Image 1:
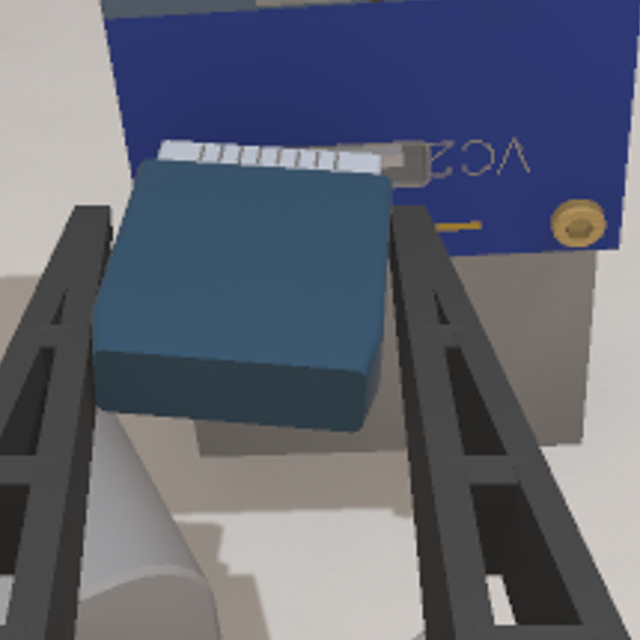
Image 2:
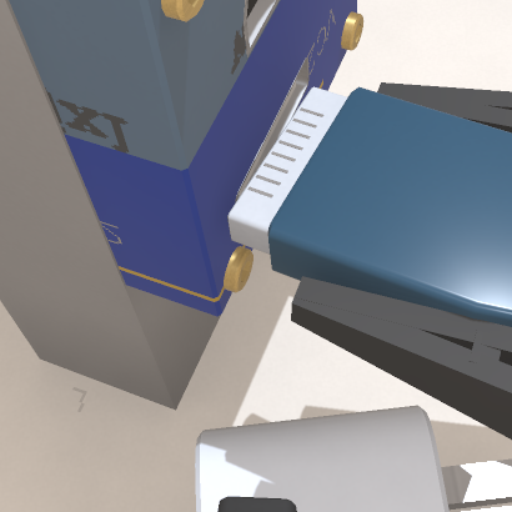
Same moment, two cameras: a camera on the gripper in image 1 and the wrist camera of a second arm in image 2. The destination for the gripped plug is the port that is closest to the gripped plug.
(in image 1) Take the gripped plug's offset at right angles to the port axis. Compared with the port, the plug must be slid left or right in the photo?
Right
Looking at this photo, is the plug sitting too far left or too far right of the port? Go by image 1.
It's sitting too far left.
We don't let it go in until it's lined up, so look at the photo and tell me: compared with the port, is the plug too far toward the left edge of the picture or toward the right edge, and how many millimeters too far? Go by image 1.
Toward the left edge, 5.4 mm
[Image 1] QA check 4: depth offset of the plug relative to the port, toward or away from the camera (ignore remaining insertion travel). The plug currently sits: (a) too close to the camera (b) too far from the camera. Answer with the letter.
a
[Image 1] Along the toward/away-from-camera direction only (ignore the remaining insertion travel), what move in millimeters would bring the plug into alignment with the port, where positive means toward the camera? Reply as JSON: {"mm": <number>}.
{"mm": -1.8}
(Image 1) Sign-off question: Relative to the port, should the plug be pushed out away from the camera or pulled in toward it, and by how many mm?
Out away from the camera, 1.8 mm
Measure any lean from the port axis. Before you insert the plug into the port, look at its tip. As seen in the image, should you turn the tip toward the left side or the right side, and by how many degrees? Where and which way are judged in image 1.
The left side, 4.3 degrees
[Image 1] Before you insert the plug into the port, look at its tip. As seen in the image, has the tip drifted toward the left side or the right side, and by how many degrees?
The right side, 4.3 degrees
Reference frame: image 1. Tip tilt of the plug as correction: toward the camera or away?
As correction, the tip should be tilted 2.7° toward the camera.
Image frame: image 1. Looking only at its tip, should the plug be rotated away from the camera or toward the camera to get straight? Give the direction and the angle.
Toward the camera, 2.7°
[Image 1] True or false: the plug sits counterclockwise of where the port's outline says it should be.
False.
